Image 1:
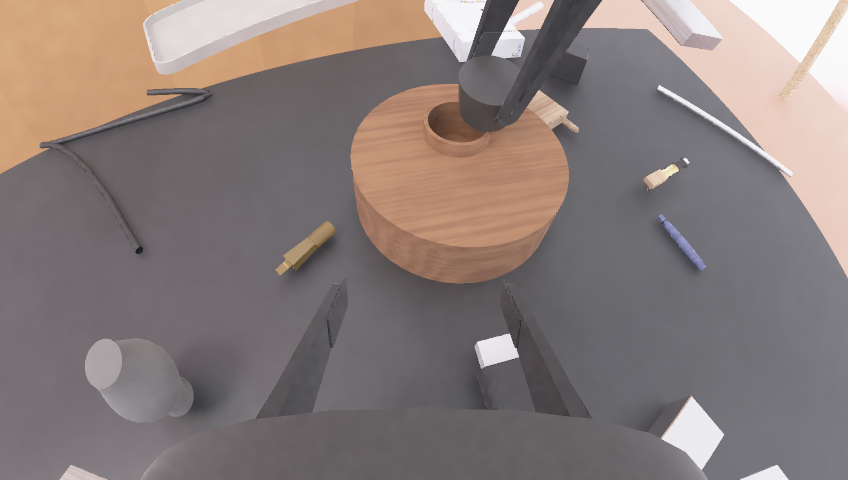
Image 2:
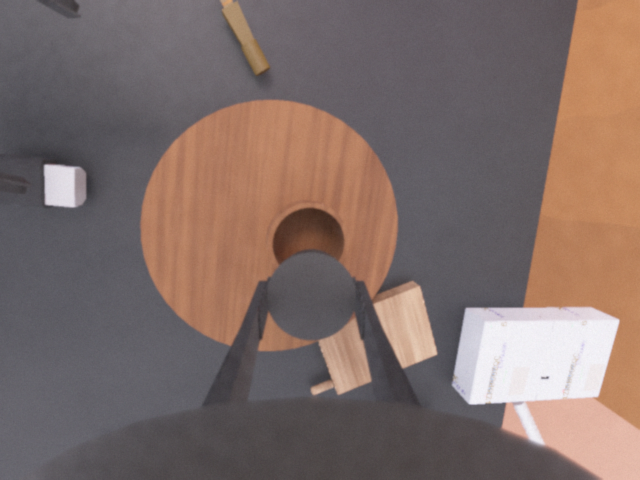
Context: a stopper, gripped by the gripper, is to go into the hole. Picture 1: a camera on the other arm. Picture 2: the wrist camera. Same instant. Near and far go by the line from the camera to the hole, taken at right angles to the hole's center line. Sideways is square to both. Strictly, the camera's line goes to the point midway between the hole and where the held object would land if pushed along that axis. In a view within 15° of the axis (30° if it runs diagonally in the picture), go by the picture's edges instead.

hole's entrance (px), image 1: (458, 121)
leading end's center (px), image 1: (485, 110)
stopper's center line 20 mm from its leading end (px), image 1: (491, 84)
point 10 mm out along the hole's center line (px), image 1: (460, 105)
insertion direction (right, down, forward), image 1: [-0.05, 0.52, 0.85]
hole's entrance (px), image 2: (309, 243)
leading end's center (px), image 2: (311, 281)
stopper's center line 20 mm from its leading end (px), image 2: (311, 294)
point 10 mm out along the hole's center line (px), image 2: (313, 249)
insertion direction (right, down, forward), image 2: [-0.18, -0.23, 0.96]
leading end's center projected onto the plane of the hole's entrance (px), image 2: (309, 278)
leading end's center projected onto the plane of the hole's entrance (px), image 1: (484, 115)
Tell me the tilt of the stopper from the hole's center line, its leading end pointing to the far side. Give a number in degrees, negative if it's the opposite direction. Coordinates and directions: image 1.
11.9
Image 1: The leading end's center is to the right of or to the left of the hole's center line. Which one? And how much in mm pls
right, 12.7 mm
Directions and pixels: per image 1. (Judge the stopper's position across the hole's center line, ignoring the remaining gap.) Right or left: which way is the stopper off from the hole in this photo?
It's off to the right.
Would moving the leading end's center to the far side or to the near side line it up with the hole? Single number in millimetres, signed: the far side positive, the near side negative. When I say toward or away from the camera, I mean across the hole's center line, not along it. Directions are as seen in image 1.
-8.6
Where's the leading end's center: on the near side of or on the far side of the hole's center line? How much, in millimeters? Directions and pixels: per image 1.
far side, 8.6 mm
